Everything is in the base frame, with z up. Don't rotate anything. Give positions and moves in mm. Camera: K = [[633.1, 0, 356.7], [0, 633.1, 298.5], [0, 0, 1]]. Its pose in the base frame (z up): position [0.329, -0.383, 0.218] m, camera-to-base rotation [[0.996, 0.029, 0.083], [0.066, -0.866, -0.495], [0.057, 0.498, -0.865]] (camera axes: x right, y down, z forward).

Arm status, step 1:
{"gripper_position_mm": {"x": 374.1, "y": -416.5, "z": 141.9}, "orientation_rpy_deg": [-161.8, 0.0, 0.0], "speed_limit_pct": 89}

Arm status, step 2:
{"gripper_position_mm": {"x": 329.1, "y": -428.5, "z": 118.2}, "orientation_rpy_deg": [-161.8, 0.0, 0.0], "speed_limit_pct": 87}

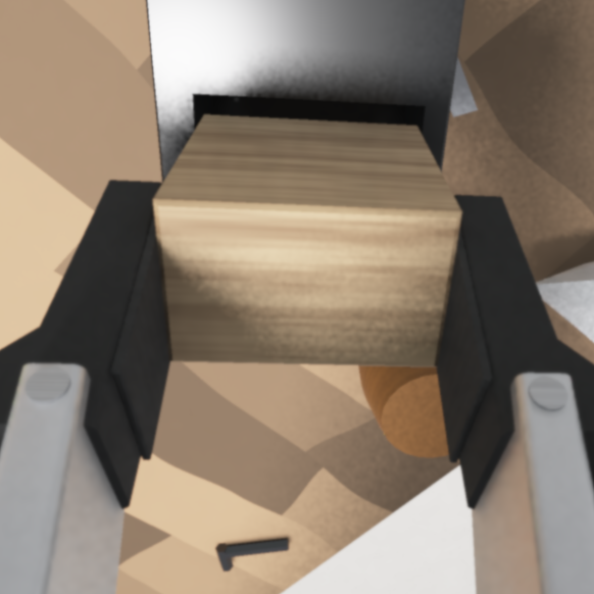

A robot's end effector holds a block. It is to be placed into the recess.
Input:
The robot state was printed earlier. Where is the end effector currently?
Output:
{"x": 329.1, "y": -428.5, "z": 118.2}
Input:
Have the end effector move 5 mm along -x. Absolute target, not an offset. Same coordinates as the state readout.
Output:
{"x": 324.1, "y": -428.5, "z": 118.2}
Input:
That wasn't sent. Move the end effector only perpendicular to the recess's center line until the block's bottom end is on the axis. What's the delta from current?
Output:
{"x": -0.4, "y": 1.1, "z": 0.0}
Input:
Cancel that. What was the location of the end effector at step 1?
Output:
{"x": 374.1, "y": -416.5, "z": 141.9}
